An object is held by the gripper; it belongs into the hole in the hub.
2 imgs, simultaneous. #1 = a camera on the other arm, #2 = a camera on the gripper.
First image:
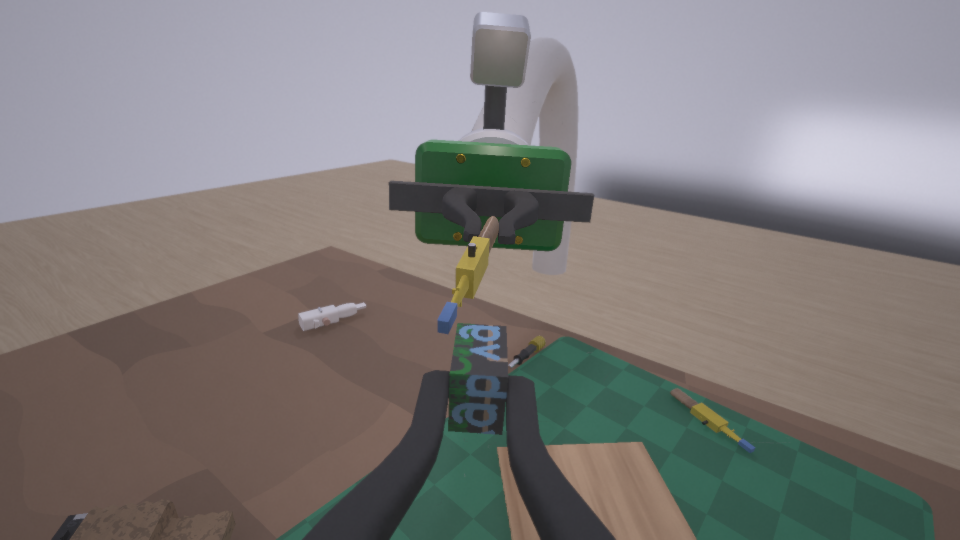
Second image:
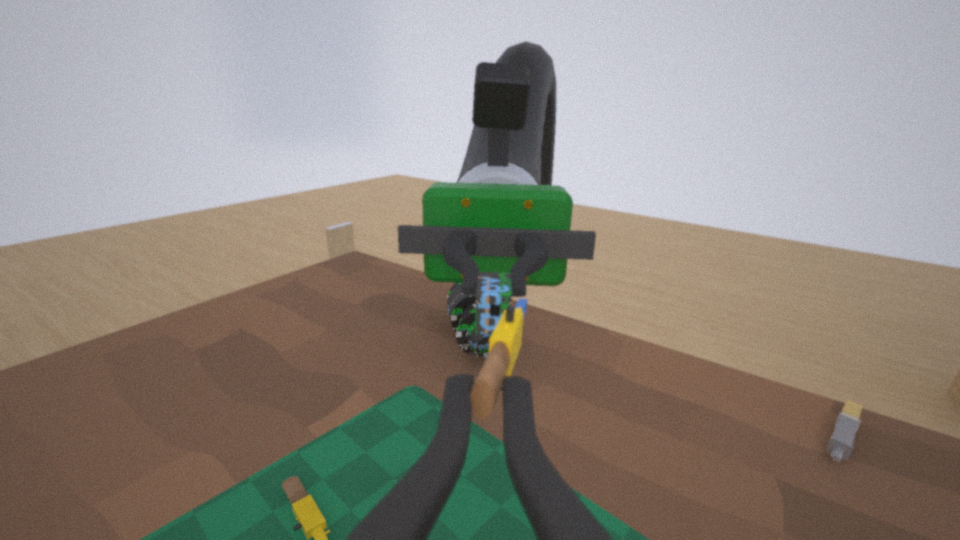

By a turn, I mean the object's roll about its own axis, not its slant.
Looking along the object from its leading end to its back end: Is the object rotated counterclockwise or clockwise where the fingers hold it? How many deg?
1.0° counterclockwise
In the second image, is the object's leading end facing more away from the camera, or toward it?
away
